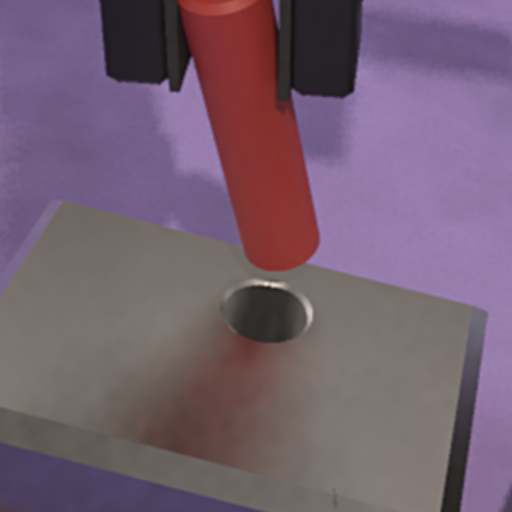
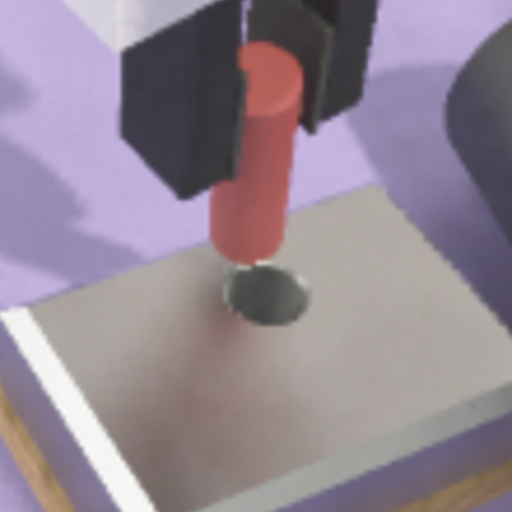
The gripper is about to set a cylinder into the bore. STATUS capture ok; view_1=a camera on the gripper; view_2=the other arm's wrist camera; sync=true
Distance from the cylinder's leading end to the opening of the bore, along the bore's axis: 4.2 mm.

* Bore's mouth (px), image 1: [266, 309]
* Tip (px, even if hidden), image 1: [282, 246]
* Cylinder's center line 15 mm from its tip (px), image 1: [256, 134]
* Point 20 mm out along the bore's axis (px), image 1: [297, 142]
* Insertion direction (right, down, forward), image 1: [-0.19, 0.82, 0.54]
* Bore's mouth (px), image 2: [266, 292]
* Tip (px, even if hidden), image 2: [246, 233]
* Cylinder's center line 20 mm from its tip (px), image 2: [253, 141]
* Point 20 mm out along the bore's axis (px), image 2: [300, 155]
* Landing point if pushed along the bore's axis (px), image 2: [240, 260]
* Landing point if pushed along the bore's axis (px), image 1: [276, 278]
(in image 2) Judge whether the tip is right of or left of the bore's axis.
Left
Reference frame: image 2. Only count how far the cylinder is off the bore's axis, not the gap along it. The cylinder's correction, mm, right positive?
3.3 mm
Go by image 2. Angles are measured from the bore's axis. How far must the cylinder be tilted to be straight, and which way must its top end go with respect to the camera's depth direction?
18.4 degrees, top end away from the camera
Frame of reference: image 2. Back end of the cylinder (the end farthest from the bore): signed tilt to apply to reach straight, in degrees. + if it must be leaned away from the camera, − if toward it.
18.4°
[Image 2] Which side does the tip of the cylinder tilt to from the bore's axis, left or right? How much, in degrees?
Right, 3.2 deg
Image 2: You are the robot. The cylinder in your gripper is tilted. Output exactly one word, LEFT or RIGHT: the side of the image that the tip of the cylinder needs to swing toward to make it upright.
LEFT
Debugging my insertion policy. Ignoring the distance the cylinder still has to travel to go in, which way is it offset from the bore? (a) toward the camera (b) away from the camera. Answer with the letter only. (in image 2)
b
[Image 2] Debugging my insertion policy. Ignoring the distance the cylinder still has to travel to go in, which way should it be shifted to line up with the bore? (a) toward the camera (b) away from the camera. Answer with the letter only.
a
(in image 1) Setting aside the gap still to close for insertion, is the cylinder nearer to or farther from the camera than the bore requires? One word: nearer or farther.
farther
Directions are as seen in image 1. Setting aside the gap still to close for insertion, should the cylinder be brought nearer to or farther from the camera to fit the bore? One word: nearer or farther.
nearer
